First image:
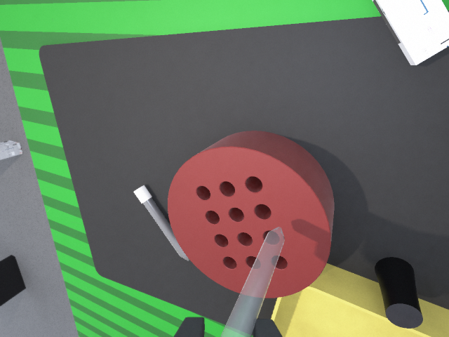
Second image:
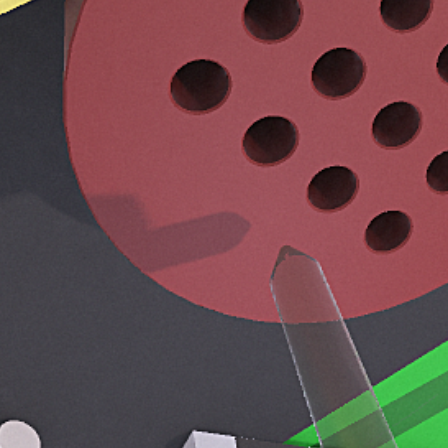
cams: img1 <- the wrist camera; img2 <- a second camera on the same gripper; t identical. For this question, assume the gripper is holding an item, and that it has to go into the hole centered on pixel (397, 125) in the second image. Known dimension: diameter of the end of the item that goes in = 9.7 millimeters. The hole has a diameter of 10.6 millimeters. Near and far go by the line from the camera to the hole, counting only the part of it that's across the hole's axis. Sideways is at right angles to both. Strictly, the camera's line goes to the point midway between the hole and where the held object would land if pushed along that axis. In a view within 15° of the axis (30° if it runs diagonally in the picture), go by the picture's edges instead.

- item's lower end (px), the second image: (285, 250)
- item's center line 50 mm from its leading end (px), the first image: (250, 299)
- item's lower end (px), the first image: (279, 228)

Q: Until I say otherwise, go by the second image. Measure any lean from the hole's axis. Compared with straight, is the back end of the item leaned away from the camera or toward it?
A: Toward the camera
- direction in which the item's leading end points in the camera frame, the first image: [0.41, -0.39, 0.82]
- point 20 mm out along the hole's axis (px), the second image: (434, 177)
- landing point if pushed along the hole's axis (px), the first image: (283, 218)
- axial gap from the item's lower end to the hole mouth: 11 mm
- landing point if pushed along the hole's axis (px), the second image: (273, 216)
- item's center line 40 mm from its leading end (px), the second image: (343, 406)
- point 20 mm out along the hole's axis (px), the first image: (223, 232)

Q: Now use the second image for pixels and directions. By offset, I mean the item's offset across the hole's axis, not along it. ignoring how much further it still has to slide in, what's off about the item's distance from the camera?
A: it's too far

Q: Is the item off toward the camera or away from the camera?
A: away from the camera

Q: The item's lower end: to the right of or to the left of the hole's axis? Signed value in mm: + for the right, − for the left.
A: -31
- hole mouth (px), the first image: (236, 215)

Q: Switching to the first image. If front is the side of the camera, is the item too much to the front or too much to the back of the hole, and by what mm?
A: Too much to the front, 17 mm.
